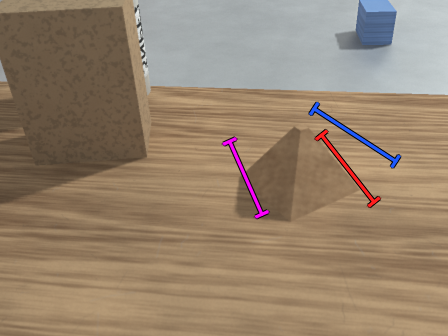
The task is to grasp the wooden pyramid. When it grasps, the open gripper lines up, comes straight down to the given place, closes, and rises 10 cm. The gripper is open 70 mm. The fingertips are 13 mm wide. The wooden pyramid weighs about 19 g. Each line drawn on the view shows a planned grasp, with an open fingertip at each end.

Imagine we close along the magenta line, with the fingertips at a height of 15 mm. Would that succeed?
No.
